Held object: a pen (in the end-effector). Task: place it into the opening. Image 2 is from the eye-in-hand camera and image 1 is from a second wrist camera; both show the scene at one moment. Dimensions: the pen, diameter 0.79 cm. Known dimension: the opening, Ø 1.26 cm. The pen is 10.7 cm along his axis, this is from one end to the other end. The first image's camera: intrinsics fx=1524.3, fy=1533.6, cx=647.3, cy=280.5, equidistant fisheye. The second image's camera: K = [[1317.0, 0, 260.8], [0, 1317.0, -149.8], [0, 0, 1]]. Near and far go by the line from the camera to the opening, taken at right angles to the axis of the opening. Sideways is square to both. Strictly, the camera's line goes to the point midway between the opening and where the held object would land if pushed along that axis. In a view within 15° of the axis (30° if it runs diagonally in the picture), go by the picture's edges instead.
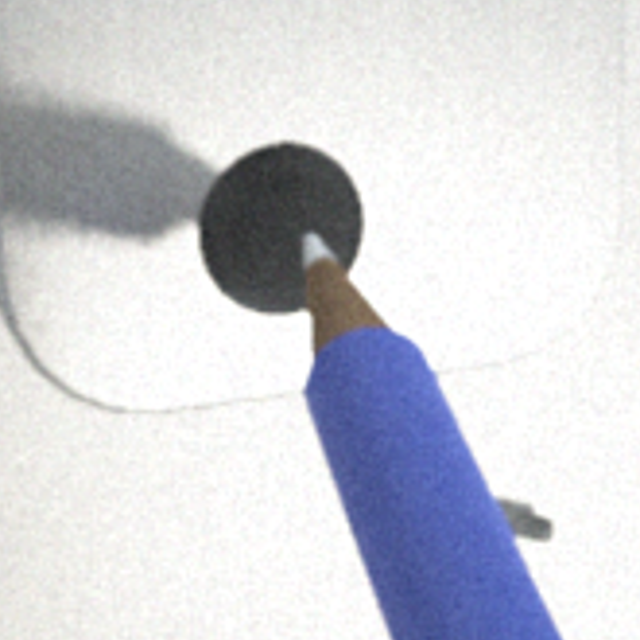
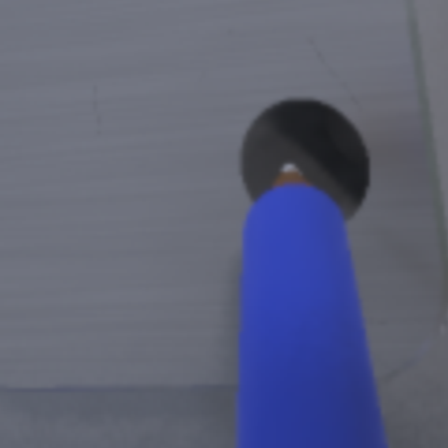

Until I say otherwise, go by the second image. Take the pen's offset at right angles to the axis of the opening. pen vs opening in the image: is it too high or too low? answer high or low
high
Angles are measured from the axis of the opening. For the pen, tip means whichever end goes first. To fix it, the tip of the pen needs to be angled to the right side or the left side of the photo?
It needs to be angled to the right side.
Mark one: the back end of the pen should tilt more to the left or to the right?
left
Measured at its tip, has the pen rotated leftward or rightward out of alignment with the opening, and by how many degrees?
Leftward, 20°
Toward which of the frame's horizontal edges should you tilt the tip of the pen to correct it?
Toward the bottom edge
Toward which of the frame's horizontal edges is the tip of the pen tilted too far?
Toward the top edge
